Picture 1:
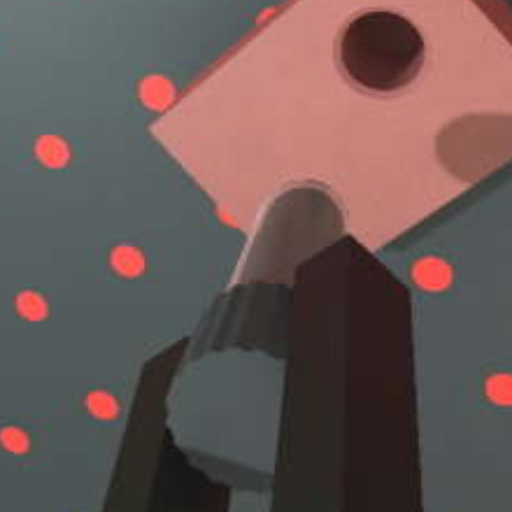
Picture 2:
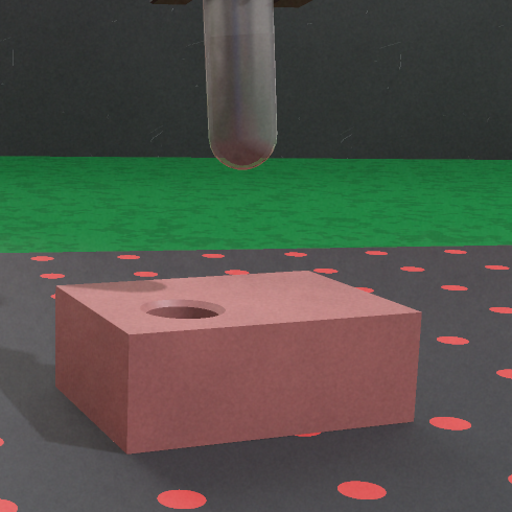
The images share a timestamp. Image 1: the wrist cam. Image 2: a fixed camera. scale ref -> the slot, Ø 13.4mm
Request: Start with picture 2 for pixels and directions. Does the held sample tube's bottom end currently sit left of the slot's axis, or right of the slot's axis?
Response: right
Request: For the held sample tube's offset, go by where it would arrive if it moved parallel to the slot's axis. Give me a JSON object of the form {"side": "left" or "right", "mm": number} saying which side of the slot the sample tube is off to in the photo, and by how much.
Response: {"side": "right", "mm": 10.4}
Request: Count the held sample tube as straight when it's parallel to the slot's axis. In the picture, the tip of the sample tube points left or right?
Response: right
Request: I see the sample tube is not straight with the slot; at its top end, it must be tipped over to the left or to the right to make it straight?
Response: It must be tipped to the right.
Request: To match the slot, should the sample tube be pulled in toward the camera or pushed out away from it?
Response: Pulled in
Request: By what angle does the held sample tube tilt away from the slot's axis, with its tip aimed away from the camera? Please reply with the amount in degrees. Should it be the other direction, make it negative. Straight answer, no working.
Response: +1
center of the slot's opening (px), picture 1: (381, 53)
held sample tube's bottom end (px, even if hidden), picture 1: (310, 205)
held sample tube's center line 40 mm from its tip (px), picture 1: (256, 393)
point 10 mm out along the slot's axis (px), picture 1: (373, 76)
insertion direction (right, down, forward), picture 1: [0.25, -0.31, 0.92]
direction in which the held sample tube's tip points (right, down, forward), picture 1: [0.19, -0.27, 0.94]
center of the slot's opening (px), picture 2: (182, 308)
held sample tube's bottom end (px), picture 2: (243, 168)
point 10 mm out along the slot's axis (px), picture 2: (184, 255)
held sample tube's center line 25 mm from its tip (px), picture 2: (238, 32)
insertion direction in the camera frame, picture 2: [-0.01, 0.98, 0.21]
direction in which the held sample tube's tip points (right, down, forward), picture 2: [0.07, 0.97, 0.22]
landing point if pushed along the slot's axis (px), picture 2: (238, 297)
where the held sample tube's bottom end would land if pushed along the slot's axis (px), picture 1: (339, 132)
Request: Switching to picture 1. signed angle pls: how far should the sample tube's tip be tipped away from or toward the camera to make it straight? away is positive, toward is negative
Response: -4°
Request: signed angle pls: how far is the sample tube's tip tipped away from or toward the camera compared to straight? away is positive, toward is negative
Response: +4°
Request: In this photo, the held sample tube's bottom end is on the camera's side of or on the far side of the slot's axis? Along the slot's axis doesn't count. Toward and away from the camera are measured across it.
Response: far side
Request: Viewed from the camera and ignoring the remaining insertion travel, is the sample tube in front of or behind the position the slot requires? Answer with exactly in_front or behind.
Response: behind
